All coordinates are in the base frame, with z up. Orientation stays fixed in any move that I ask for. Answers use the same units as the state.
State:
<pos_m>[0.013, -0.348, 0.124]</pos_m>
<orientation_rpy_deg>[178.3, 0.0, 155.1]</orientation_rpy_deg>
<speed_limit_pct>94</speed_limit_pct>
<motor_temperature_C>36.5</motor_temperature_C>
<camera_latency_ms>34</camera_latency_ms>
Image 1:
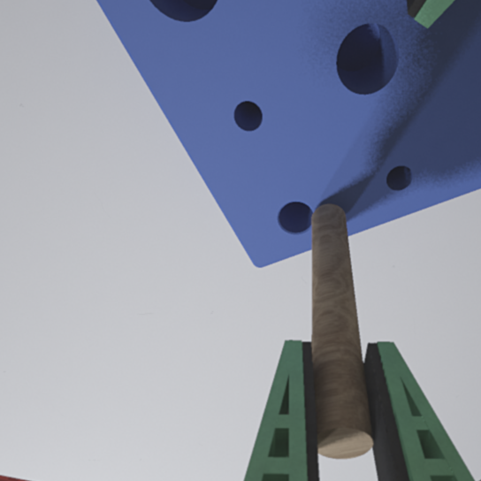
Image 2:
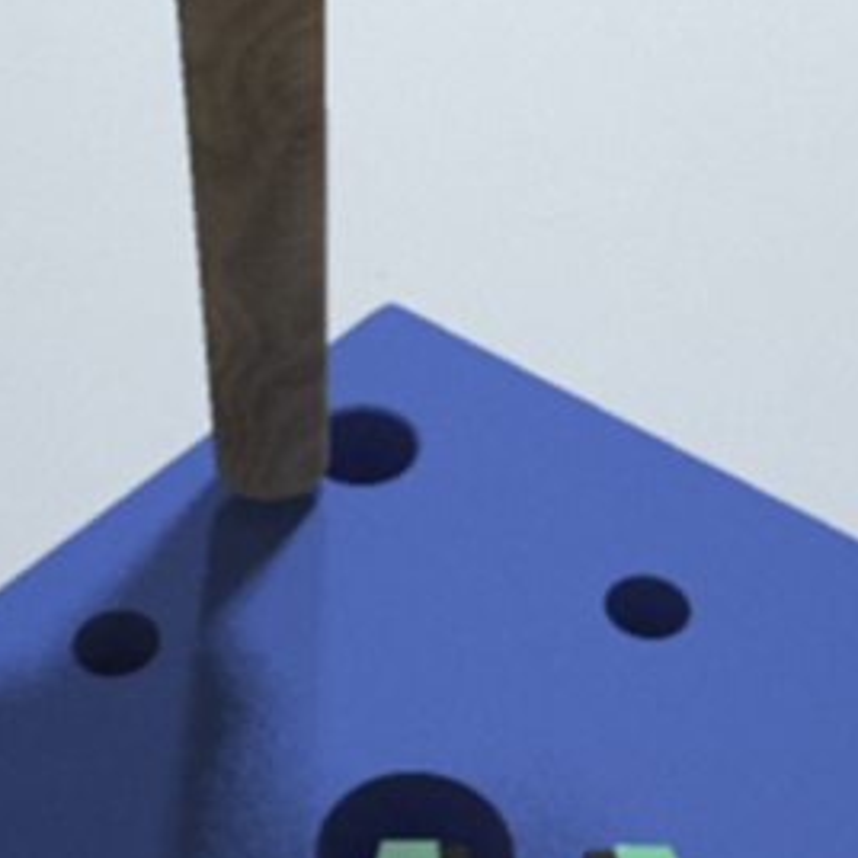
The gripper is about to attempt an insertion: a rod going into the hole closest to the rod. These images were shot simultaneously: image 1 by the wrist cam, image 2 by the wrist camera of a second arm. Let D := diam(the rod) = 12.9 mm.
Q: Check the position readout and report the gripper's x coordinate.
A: 0.013 m
